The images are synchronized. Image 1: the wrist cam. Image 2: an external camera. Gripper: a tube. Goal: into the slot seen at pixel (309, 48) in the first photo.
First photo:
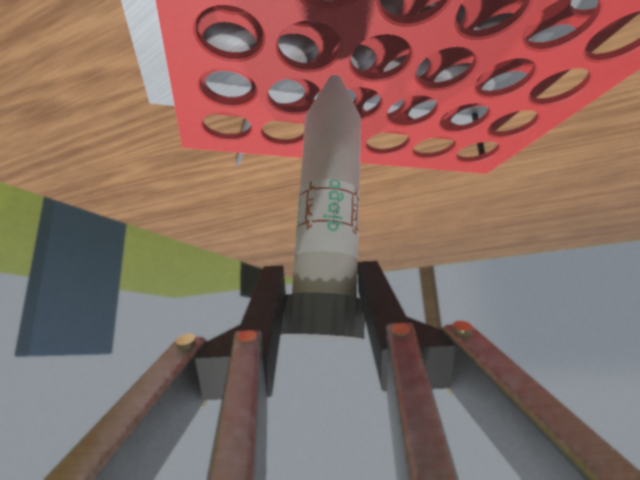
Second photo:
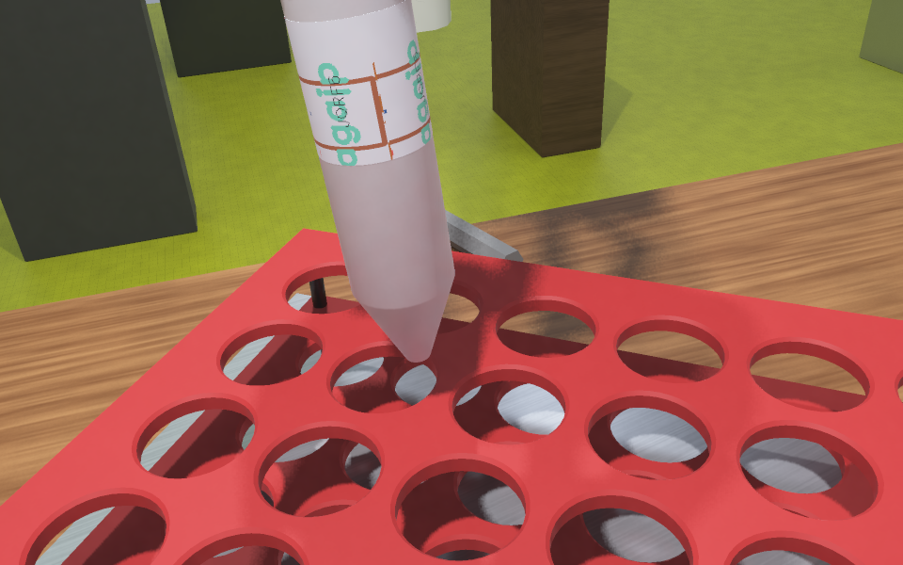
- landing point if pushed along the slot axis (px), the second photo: (421, 392)
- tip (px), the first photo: (335, 79)

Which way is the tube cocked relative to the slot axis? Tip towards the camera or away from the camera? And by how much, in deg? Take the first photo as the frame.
0.8° away
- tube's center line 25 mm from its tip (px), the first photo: (332, 129)
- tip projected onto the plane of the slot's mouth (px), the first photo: (333, 58)
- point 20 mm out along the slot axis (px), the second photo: (375, 309)

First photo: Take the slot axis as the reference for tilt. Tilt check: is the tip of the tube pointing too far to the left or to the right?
right

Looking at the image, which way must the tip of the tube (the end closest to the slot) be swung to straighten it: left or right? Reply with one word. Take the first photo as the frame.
left

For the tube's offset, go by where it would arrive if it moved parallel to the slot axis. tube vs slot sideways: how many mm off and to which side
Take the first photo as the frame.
10.4 mm, right

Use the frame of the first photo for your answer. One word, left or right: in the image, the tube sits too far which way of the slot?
right
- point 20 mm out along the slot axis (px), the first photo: (310, 87)
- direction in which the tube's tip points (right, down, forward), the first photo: [0.05, -0.95, 0.30]
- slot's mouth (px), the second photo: (383, 374)
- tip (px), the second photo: (418, 354)

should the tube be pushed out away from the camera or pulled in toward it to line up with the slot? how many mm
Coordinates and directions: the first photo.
pulled in toward the camera, 6.5 mm

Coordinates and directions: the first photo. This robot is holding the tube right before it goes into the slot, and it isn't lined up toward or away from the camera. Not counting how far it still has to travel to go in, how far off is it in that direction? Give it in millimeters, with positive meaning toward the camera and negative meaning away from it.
-6.5 mm
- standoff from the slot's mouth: 11.5 mm

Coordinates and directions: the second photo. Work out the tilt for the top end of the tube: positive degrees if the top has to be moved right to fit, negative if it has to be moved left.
+5.3°

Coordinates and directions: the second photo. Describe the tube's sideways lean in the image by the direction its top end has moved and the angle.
Left, 5.3°
